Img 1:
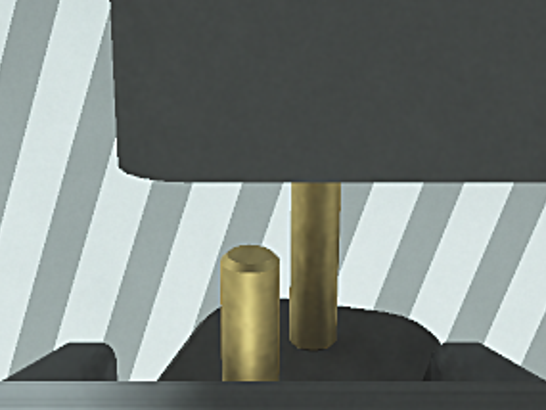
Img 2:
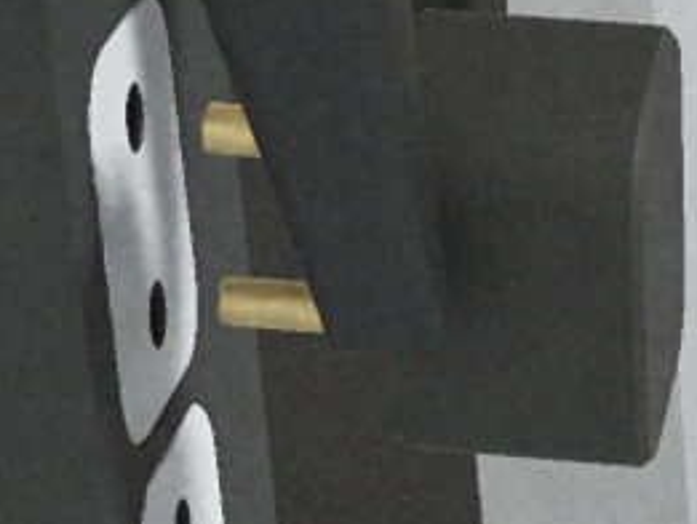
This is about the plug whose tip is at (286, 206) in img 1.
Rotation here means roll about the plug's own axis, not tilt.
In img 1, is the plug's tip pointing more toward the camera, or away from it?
Toward
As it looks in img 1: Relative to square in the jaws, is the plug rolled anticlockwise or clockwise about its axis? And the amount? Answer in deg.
Clockwise, 17°
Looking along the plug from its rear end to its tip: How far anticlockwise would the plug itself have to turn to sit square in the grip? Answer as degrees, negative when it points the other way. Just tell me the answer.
-17
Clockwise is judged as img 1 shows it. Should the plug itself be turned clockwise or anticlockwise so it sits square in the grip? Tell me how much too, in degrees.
Anticlockwise, 17°
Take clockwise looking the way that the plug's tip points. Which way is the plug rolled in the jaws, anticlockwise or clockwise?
Anticlockwise
